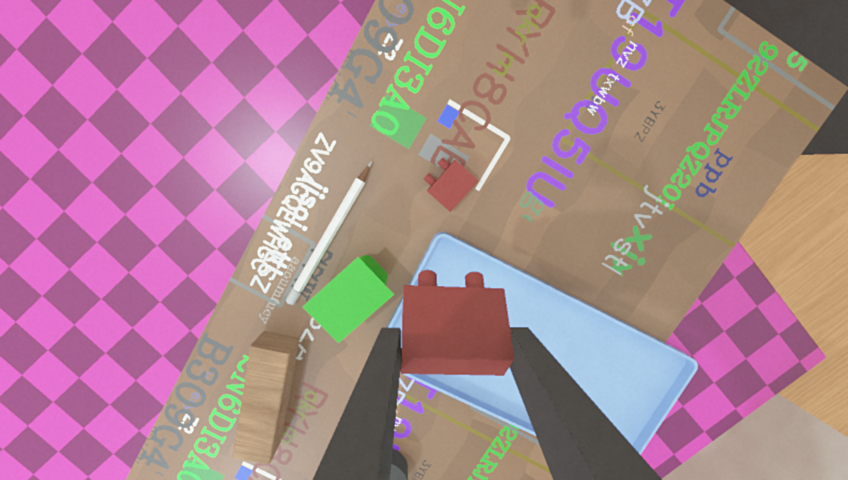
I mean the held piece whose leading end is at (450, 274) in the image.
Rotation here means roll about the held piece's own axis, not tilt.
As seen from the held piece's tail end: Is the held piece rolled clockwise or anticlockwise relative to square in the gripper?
clockwise
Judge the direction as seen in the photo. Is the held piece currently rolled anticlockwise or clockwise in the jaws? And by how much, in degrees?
4° clockwise
